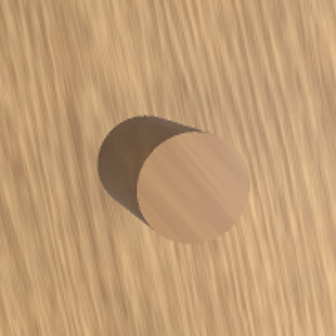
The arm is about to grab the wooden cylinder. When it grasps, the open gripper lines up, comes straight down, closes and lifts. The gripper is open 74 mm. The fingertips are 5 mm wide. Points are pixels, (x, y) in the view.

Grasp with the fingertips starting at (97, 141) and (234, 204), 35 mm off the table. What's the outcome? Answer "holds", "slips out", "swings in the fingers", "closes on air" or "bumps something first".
holds
